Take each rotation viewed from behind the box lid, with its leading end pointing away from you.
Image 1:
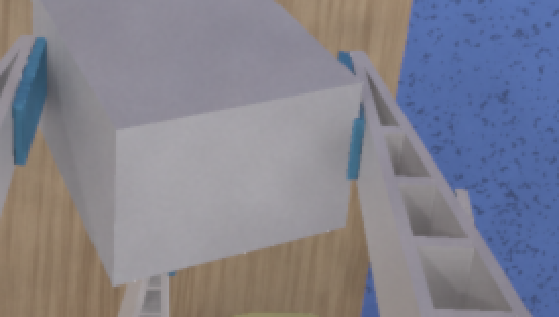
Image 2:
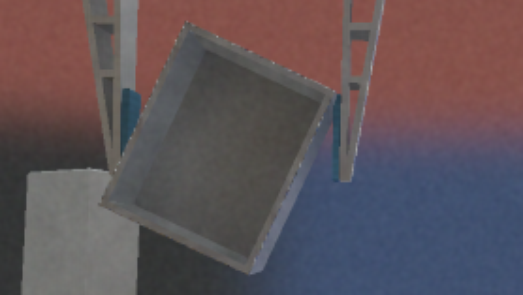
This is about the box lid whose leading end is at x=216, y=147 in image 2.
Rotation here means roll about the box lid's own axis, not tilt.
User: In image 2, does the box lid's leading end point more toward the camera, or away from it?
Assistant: Toward
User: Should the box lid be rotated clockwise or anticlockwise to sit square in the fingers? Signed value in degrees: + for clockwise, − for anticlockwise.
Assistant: 24
